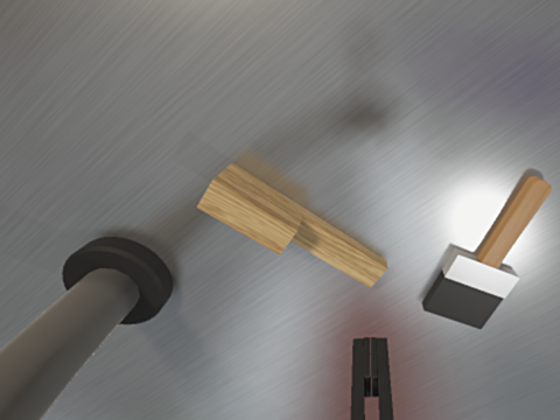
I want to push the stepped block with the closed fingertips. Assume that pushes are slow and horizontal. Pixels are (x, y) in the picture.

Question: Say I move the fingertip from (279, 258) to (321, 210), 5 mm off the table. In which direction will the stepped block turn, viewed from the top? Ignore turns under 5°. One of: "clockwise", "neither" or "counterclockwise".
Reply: counterclockwise
